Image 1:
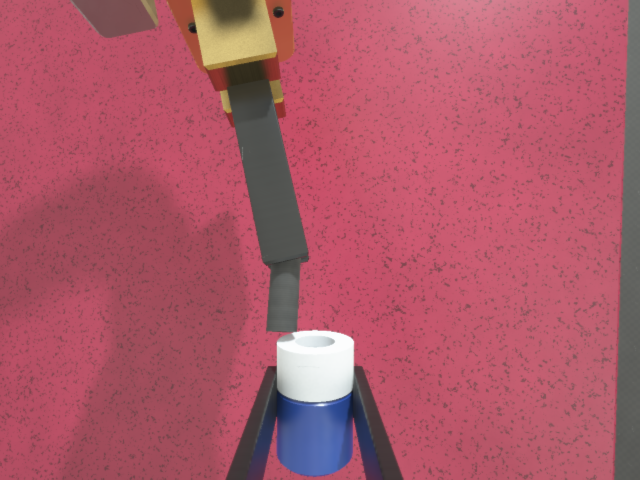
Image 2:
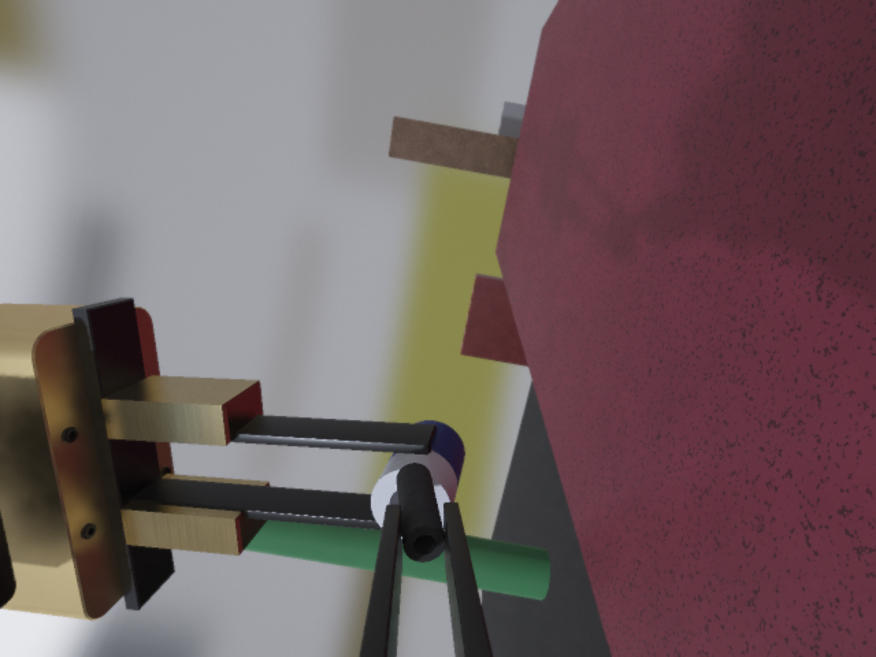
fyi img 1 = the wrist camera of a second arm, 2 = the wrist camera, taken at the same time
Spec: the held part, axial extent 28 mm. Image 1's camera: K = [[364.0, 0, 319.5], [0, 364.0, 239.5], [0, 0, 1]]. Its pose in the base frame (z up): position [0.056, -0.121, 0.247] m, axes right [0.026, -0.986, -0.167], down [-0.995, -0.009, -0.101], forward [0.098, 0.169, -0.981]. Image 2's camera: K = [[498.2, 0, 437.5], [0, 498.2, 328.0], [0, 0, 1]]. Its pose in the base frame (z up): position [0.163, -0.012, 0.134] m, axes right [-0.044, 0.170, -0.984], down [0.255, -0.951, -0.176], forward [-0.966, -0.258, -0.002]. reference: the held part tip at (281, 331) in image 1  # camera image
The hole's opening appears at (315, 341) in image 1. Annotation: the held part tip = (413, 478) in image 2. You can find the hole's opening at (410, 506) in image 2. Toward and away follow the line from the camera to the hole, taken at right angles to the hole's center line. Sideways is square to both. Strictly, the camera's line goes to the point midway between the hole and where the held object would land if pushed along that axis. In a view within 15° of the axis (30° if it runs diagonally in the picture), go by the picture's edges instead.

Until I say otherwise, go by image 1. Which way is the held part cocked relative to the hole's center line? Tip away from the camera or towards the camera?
towards
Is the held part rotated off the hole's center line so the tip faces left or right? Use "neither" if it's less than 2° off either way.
left
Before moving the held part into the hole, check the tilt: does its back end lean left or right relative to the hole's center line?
right
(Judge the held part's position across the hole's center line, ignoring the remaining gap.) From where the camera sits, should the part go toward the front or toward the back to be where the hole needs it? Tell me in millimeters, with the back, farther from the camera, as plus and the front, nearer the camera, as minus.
-2.3 mm
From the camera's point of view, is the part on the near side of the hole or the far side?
The far side.
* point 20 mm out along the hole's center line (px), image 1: (315, 277)
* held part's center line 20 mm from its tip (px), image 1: (285, 270)
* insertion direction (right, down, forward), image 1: [0.00, 1.00, 0.03]
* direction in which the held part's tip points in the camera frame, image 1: [-0.04, 0.96, -0.28]
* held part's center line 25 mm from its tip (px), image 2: (423, 537)
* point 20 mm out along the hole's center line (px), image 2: (392, 552)
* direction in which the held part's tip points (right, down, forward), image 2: [-0.14, -0.26, 0.96]
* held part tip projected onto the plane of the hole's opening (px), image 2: (415, 474)
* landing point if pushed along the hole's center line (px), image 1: (281, 339)
